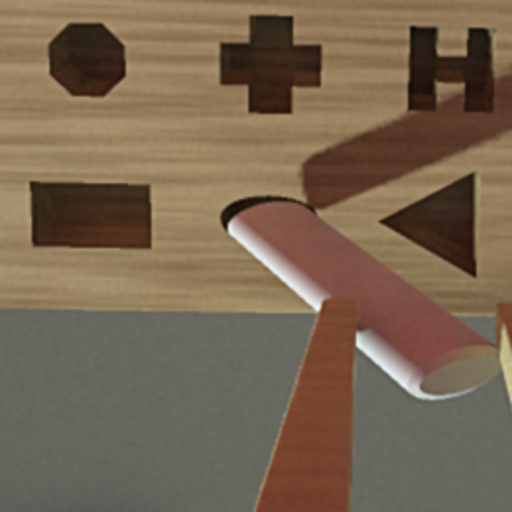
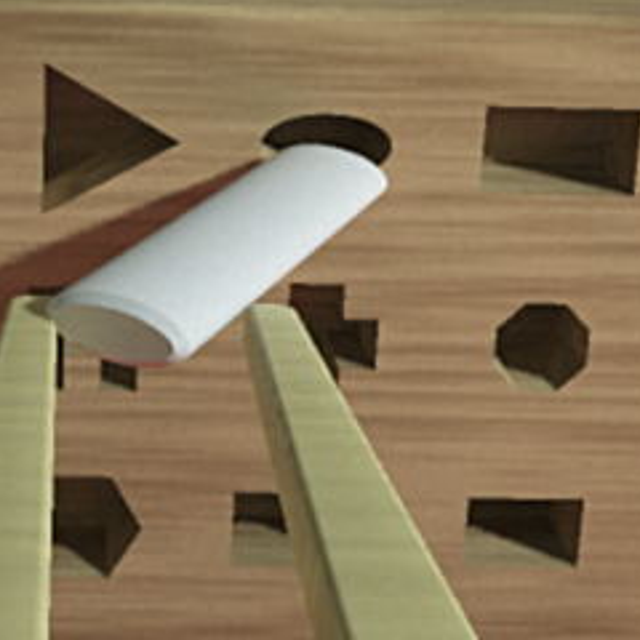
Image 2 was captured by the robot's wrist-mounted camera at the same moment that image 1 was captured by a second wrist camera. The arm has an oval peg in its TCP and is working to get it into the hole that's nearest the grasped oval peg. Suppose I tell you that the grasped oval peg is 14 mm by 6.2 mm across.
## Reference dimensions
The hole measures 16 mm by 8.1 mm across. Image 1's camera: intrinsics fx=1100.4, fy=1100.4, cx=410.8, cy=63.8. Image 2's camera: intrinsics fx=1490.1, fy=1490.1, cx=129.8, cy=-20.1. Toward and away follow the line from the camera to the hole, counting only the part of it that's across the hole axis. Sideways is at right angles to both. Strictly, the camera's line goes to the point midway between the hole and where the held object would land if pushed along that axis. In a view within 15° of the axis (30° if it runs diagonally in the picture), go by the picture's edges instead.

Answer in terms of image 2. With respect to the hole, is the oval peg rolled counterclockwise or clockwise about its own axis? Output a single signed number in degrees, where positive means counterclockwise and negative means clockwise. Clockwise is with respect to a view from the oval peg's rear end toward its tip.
-1
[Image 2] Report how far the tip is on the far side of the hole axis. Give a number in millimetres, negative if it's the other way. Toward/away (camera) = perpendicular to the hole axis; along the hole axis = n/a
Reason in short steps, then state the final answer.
Image 2: tip at (331, 170), hole at (326, 146)
Image 1: tip at (267, 219), hole at (269, 219)
Let g be the gap along the axis, d the offset away from image 2's camera, and s the offset to the right in image 2
s ≈ -0.8 mm
In image 2 it looks 2.8 mm out along the axis: 0.35 g + 0.94 d + 0.01 s = 2.8
In image 1 it looks 0.0 mm out along the axis: 0.35 g - 0.69 d + 0.63 s = 0.0
Solving: g = 4.2 mm, d = 1.4 mm
=> 1.4
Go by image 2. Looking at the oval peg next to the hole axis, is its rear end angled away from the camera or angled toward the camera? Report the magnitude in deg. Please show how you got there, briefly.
Tip at (331, 170)
50 mm back along its center line: (136, 314)
If it were straight, that would be at (431, 367)
The difference has a component of 143.2 px toward the camera
At about 10.72 px/mm, that's 143.2 / 10.72 = 13.4 mm
Its rear end leans asin(13.4 / 50) = 16° that way, so its tip points away from the camera
=> toward, 16°
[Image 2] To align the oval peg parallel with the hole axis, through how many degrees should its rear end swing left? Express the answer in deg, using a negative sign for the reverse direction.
-25
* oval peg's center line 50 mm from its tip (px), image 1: (440, 358)
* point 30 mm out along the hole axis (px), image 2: (376, 240)
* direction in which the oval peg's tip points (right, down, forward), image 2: [0.46, -0.14, 0.88]
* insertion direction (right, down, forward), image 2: [-0.04, -0.21, 0.98]
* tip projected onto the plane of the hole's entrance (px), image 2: (325, 158)
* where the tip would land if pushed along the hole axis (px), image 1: (269, 209)
